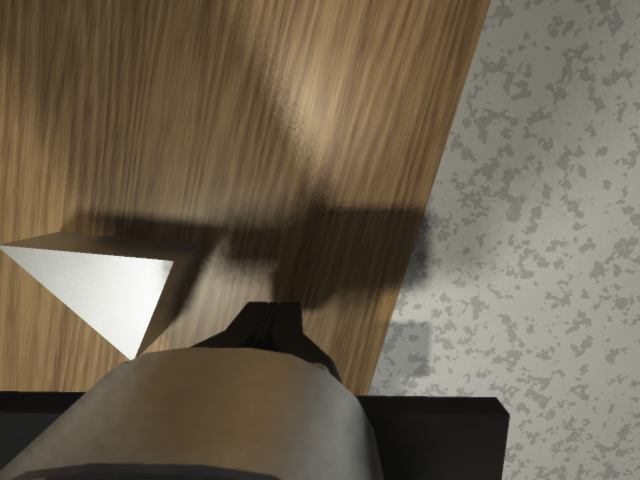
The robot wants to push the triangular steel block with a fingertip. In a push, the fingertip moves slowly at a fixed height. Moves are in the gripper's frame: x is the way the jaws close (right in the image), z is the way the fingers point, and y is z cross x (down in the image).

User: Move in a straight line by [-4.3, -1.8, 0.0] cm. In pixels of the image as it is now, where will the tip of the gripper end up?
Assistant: [156, 274]

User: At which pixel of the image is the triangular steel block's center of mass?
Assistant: [124, 279]

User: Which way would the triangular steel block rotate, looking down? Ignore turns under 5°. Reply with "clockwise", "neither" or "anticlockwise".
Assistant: anticlockwise
